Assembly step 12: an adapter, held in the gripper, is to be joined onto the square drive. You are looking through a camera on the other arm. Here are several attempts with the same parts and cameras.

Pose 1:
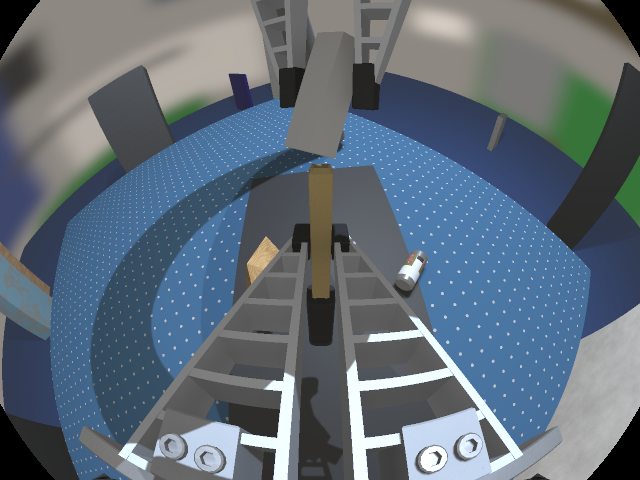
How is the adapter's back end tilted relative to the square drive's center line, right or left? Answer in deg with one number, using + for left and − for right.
-15
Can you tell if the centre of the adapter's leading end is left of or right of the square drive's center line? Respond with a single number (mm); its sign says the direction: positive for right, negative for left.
-4
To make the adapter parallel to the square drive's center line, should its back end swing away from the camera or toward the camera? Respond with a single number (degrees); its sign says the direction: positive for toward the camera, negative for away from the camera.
13
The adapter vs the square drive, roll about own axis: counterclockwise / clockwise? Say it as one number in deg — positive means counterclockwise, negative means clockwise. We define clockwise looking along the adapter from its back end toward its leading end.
-1
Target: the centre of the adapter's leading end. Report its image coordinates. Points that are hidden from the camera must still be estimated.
(310, 152)
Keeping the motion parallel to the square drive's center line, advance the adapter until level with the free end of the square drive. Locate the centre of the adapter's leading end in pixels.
(310, 165)
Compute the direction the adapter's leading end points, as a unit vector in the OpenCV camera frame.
[-0.25, 0.91, 0.34]

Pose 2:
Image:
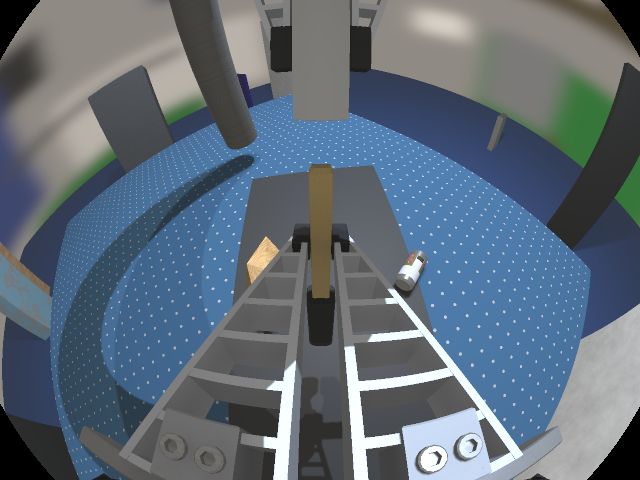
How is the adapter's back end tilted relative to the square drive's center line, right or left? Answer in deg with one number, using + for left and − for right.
0
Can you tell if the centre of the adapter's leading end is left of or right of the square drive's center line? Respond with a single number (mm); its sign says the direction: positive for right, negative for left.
0
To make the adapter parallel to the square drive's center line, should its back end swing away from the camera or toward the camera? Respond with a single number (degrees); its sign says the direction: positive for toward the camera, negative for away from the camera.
0
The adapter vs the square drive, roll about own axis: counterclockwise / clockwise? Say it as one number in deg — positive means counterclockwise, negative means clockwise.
0
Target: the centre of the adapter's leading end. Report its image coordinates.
(320, 118)
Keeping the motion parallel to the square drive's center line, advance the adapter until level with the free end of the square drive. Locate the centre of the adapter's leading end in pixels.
(320, 166)
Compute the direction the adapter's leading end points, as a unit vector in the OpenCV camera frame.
[0.00, 0.83, 0.55]

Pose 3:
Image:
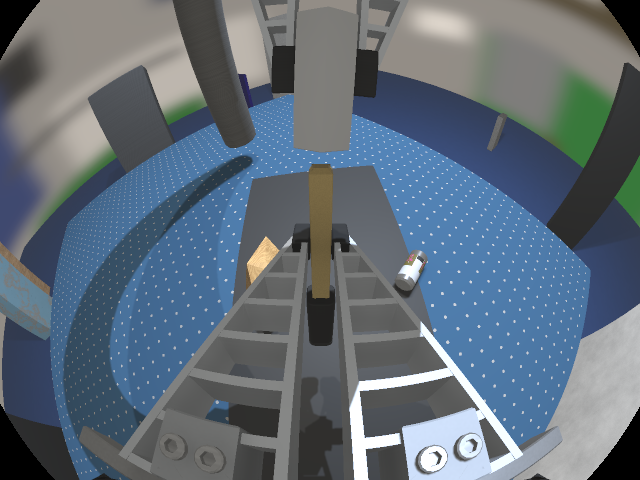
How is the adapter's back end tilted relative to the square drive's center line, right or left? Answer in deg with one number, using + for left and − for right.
-2
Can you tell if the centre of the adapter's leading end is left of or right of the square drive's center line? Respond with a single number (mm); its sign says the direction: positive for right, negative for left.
0
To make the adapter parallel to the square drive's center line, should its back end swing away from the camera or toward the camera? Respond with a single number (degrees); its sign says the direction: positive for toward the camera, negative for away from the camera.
-1
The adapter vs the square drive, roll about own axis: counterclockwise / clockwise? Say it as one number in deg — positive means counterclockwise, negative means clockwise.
0
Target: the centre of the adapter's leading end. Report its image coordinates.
(321, 145)
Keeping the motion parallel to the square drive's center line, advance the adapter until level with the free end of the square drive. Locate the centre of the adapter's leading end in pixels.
(321, 169)
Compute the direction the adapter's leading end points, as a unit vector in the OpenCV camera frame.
[-0.04, 0.82, 0.57]

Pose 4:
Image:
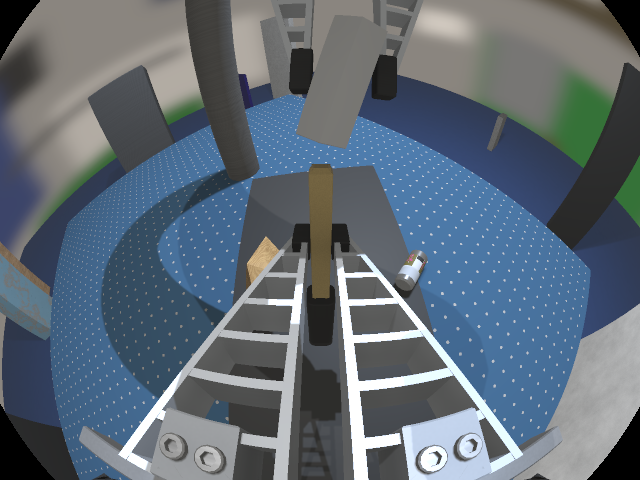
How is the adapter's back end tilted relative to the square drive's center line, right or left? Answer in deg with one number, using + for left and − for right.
-17
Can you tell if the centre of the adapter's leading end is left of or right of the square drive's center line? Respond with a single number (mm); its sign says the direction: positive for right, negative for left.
0
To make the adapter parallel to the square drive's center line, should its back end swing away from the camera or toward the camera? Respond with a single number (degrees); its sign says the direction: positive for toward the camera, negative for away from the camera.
1
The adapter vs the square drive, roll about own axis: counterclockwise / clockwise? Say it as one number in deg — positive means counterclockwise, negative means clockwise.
-5
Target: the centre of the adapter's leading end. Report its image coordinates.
(321, 139)
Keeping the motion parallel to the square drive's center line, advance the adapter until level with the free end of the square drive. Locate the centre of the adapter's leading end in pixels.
(321, 164)
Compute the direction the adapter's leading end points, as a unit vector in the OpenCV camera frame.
[-0.29, 0.81, 0.51]

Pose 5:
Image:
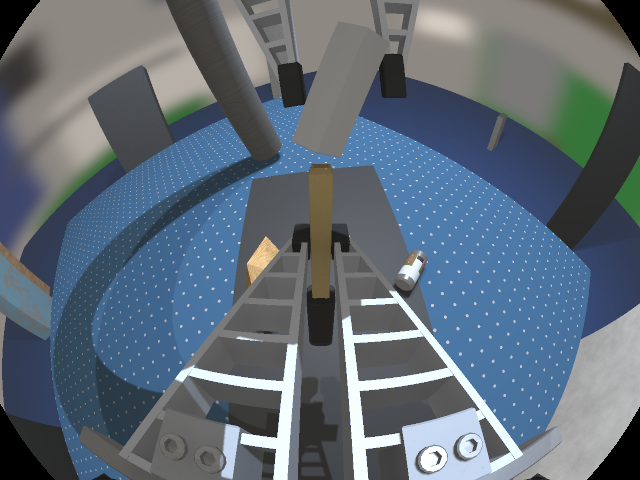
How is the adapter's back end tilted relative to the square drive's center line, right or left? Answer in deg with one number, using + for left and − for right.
-20
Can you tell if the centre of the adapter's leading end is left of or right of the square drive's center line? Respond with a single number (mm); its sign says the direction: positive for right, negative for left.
-2
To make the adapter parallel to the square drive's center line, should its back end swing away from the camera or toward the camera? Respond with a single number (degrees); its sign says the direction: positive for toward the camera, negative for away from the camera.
-1
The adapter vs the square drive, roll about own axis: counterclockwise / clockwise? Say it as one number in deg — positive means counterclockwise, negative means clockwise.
3
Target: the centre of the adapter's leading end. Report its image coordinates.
(316, 146)
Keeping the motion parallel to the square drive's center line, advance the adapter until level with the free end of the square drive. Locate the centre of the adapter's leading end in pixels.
(316, 164)
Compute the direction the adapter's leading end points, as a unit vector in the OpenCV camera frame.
[-0.34, 0.78, 0.53]

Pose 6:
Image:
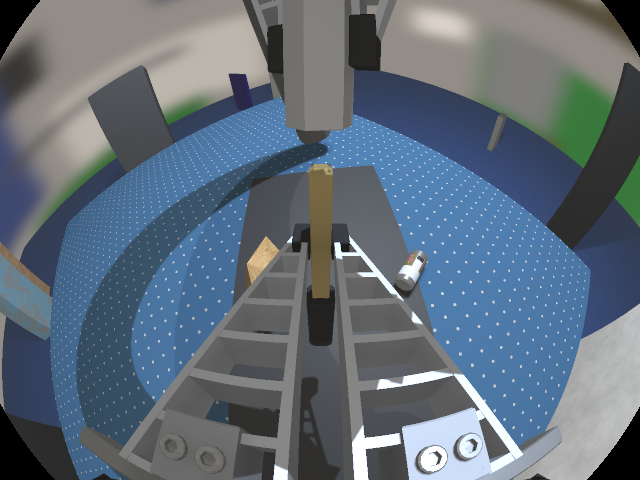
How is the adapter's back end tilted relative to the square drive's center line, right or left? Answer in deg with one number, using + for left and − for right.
0
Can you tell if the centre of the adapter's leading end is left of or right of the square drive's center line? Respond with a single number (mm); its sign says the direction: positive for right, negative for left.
0
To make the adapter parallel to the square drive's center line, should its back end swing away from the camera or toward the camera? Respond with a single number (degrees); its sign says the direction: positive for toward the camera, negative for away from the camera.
-3
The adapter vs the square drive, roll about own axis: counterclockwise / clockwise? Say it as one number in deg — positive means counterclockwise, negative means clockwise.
-22
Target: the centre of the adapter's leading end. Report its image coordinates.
(319, 125)
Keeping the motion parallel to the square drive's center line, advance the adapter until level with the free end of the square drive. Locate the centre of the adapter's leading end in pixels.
(319, 174)
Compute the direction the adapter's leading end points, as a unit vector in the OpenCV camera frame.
[0.00, 0.81, 0.59]

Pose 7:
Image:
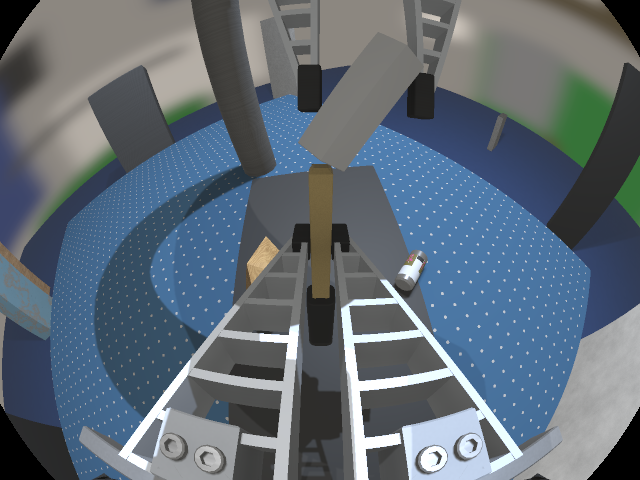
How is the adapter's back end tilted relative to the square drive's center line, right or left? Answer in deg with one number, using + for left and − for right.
-33
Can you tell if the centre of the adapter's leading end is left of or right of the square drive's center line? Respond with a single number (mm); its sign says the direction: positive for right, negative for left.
0
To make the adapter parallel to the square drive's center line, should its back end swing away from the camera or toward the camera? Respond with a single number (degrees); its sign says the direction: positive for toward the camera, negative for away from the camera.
0
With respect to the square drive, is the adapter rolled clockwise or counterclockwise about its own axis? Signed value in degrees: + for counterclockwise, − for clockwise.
-4
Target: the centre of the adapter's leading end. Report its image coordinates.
(321, 154)
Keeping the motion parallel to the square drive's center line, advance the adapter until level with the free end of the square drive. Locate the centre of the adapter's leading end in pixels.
(321, 169)
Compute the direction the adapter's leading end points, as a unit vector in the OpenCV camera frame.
[-0.55, 0.70, 0.46]
